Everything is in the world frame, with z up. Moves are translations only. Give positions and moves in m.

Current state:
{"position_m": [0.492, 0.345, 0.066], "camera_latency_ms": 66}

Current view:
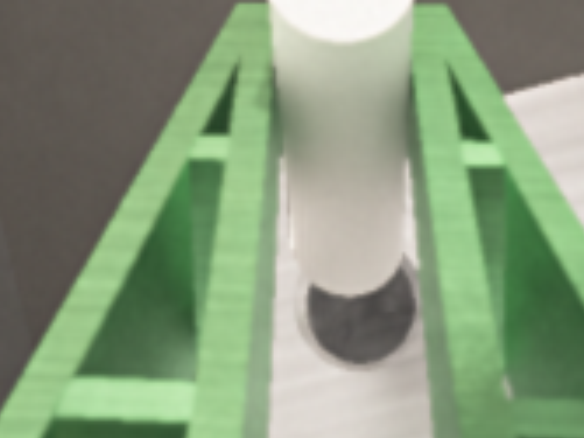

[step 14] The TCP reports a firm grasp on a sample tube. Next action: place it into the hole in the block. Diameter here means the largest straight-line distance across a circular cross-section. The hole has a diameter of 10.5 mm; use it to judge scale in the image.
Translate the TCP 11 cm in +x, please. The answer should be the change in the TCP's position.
[0.110, 0.000, 0.000]
